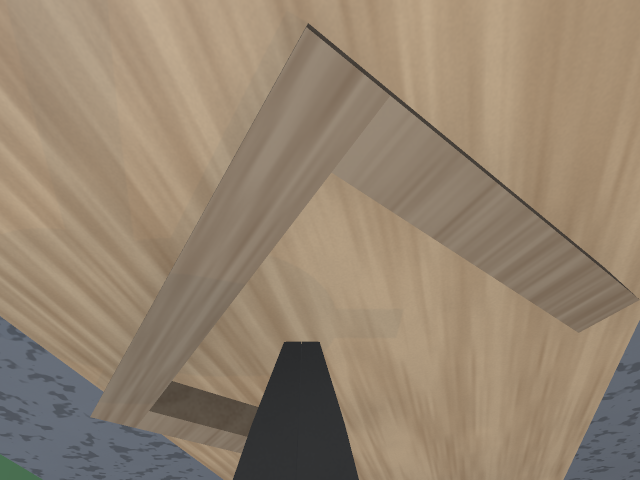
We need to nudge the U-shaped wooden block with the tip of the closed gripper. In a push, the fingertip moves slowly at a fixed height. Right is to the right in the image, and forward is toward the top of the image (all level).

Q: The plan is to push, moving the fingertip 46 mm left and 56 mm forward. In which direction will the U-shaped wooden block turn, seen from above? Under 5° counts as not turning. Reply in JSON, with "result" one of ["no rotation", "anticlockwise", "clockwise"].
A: {"result": "no rotation"}
